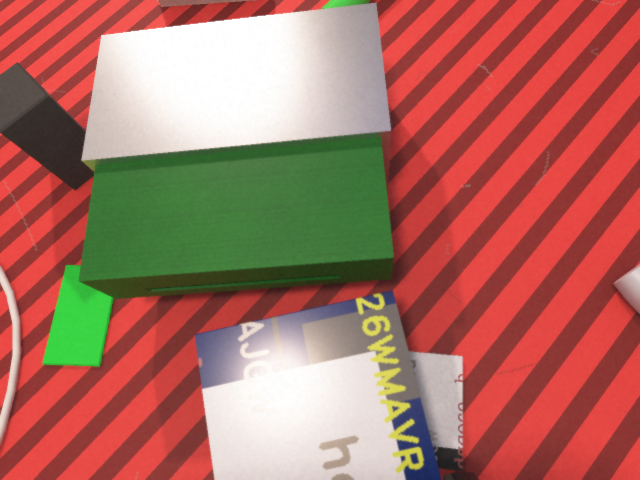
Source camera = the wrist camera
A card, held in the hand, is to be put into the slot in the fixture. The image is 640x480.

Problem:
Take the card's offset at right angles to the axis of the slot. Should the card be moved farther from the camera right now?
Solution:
Yes
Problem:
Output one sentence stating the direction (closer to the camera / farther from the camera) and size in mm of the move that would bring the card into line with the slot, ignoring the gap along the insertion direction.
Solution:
Move it 9.7 mm farther from the camera.
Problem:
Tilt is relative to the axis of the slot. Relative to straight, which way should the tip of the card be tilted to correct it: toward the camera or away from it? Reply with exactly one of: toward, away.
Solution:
away
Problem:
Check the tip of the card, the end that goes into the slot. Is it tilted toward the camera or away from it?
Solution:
Toward the camera
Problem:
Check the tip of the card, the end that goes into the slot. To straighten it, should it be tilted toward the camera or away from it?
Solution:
Away from it
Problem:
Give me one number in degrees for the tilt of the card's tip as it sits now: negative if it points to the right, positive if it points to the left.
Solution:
+10°
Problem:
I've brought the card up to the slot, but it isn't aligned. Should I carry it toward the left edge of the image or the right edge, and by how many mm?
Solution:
The left edge, 14.2 mm
